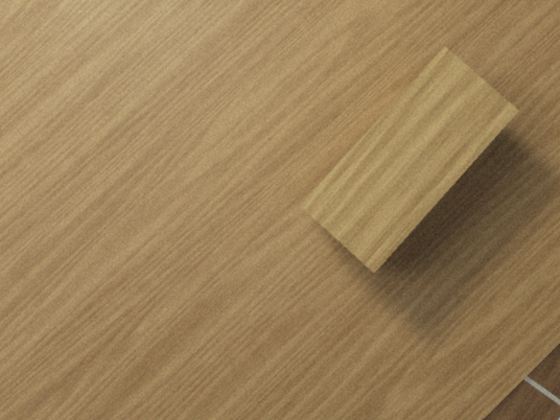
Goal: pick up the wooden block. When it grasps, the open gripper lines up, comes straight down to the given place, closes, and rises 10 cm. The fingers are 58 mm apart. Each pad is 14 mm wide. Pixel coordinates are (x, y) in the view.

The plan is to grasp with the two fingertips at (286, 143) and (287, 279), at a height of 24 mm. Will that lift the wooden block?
No.
